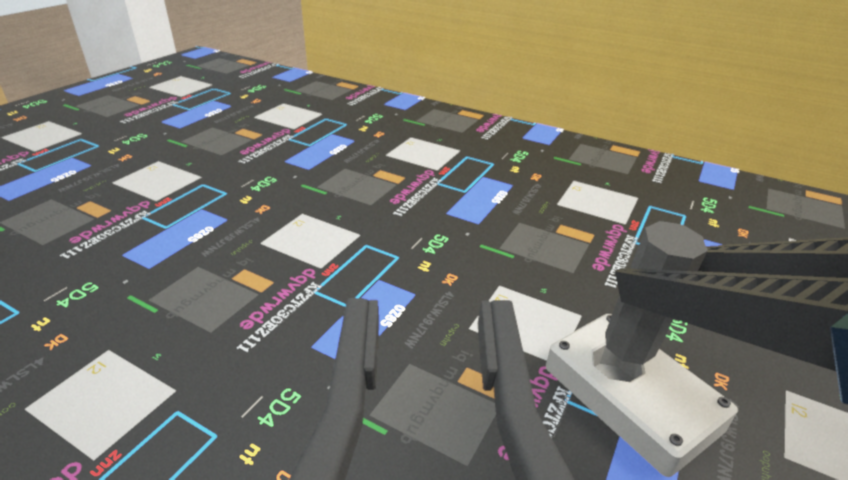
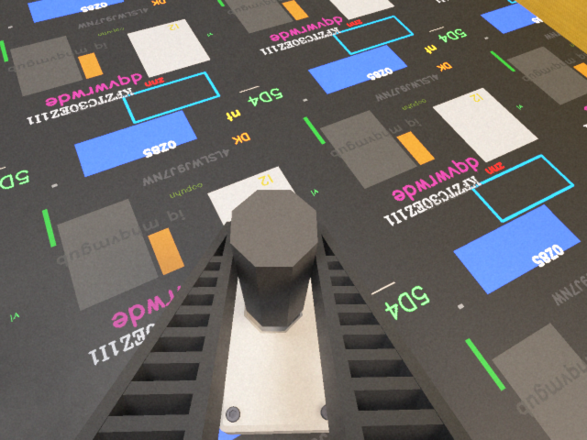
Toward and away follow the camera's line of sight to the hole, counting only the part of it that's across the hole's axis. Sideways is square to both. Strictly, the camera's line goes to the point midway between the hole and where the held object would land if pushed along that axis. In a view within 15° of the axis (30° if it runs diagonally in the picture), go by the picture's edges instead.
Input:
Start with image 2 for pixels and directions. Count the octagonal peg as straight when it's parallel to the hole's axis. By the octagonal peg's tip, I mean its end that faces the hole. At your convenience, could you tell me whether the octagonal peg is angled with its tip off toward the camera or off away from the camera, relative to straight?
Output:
Away
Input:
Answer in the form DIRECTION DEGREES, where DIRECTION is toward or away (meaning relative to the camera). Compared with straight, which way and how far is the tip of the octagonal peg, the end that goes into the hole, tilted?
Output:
away 3
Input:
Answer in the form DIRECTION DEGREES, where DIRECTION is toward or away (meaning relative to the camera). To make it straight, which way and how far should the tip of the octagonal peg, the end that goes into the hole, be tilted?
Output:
toward 3
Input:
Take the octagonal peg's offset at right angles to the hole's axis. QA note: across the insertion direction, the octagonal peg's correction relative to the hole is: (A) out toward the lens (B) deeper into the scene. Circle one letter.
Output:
B
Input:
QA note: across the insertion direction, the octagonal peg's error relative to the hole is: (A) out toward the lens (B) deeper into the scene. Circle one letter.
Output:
A
